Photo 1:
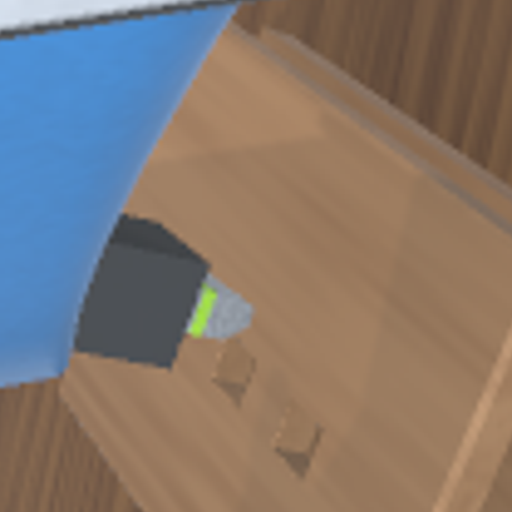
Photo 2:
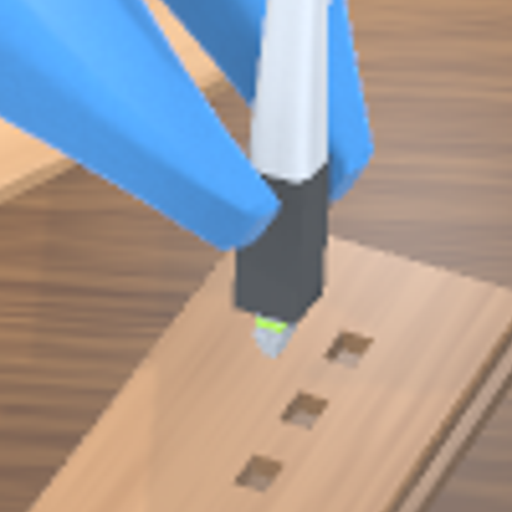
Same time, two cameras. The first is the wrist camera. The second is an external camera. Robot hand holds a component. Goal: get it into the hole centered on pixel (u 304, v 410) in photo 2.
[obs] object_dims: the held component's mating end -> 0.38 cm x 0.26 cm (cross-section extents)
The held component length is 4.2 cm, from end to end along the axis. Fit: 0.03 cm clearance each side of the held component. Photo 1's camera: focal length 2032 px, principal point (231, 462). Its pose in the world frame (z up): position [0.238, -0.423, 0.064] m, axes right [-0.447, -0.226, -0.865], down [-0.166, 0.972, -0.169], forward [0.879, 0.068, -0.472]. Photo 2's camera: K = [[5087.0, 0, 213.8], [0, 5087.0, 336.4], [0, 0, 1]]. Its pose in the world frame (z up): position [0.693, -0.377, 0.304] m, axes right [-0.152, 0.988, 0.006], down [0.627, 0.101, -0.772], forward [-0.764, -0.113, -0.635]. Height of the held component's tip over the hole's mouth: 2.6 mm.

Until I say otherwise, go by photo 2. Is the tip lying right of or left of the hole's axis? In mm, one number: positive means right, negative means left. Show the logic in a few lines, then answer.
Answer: Tip at (274, 352), hole at (304, 410)
Gap along the axis ≈ 2.6 mm
Pushed straight in, it lands at (274, 374)
Its miss has a component of 31.1 px left
Scale that way ≈ 11.05 px/mm
Offset = 31.1 / 11.05 = 2.8 mm
=> -2.8

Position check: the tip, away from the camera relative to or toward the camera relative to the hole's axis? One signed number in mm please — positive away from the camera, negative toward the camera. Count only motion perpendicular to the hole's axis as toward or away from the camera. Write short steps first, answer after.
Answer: Photo 2: tip at (274, 352), hole at (304, 410)
Photo 1: tip at (244, 311), hole at (233, 369)
Let g be the gap along the axis, d the offset away from photo 2's camera, and s the offset to the right in photo 2
s ≈ -2.8 mm
In photo 2 it looks 5.2 mm out along the axis: 0.76 g + 0.65 d = 5.2
In photo 1 it looks 0.1 mm out along the axis: 0.89 g - 0.46 d - 0.05 s = 0.1
Solving: g = 2.5 mm, d = 5.0 mm
=> 5.0

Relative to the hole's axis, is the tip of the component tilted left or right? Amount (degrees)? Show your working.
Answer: Tip at (274, 352)
30 mm back along its center line: (293, 63)
If it were straight, that would be at (279, 86)
The difference has a component of 13.9 px right
At about 11.48 px/mm, that's 13.9 / 11.48 = 1.2 mm
Its rear end leans asin(1.2 / 30) = 2° that way, so its tip points left
=> Left, 2°

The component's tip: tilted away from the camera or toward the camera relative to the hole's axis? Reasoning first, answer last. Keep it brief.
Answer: If it were straight, the component would be seen about 50° from end-on
It's seen about 58° from end-on
Its rear end leans 58 - 50 = 8° away from the camera, so its tip points toward the camera
=> Toward
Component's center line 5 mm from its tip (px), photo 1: (172, 296)
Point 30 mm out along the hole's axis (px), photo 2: (310, 145)
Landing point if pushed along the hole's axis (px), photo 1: (282, 320)

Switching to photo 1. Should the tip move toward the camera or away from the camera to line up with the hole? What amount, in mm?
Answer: Away, 4.6 mm

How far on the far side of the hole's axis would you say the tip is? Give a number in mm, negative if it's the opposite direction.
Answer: -4.6
